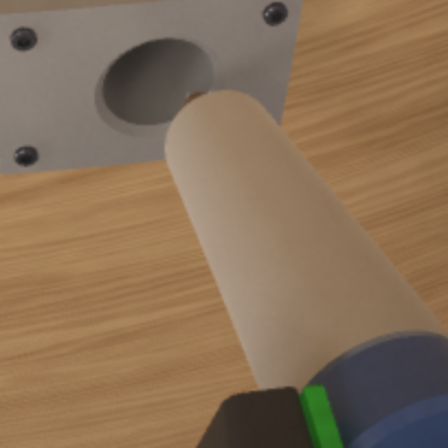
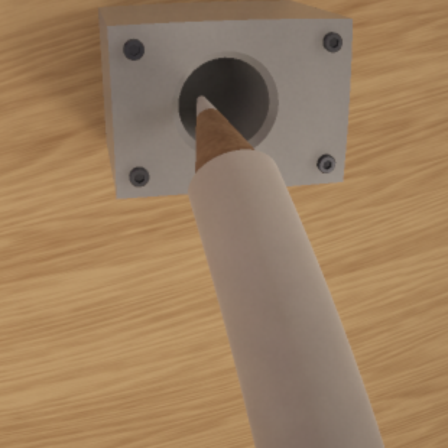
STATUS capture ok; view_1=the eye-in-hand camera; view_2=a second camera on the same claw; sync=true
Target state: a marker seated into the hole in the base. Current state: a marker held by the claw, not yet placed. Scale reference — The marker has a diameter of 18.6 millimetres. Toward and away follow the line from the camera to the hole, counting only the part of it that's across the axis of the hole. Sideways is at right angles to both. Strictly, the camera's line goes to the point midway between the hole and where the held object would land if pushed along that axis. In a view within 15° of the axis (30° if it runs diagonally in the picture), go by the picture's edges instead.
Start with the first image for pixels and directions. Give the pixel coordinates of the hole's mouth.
(160, 89)

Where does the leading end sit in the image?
(191, 95)

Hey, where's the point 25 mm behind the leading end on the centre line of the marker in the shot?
(217, 139)

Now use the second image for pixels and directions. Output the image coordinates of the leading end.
(200, 99)

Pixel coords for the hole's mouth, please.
(226, 106)

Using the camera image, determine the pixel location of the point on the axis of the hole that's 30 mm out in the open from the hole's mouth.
(265, 148)

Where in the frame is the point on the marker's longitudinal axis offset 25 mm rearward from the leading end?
(231, 177)

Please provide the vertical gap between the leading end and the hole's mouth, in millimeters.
0.5

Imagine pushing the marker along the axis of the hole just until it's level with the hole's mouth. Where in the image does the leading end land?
(200, 98)

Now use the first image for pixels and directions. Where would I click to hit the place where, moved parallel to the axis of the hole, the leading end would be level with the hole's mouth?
(190, 94)

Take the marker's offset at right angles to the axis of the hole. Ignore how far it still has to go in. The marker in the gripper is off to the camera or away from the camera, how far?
Away from the camera, 3.8 mm.

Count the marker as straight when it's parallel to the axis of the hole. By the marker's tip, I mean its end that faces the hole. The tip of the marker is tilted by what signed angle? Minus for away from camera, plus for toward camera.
-24°

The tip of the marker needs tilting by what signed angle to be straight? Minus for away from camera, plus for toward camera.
+24°

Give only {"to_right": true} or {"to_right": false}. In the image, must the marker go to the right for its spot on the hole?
{"to_right": false}

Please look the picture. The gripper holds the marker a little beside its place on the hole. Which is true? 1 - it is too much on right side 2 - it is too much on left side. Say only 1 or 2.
1
